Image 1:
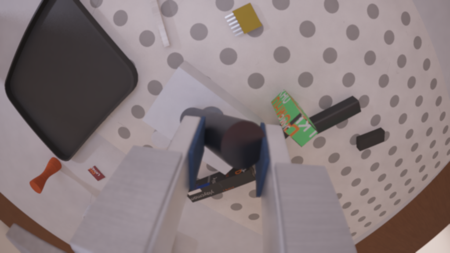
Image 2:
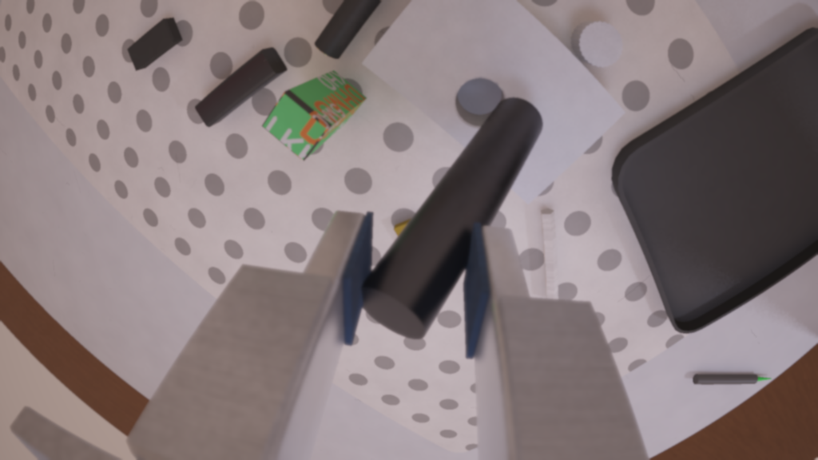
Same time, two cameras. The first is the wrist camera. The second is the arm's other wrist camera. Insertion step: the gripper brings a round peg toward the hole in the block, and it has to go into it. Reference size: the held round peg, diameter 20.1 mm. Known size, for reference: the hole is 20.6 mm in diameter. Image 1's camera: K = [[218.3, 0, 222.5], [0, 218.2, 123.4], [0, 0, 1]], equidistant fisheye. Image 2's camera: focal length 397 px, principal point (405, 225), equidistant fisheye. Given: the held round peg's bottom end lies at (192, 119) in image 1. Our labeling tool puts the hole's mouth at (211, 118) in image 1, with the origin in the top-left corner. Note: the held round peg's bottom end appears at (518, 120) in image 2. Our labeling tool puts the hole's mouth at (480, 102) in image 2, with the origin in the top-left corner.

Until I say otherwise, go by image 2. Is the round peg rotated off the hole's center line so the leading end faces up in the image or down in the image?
up

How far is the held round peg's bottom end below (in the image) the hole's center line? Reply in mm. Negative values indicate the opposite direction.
+3.5

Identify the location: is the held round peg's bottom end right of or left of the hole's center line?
right

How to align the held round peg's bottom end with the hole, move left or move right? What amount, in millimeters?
left, 14.7 mm

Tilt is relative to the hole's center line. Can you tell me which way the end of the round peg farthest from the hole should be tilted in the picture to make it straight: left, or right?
Right
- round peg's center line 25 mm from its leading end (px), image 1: (200, 123)
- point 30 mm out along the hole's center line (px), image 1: (208, 136)
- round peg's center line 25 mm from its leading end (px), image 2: (495, 156)
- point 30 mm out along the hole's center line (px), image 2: (482, 120)
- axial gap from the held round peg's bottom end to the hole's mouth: 10.7 mm
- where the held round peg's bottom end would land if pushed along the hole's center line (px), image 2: (515, 114)
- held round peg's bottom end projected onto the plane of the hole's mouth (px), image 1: (194, 114)
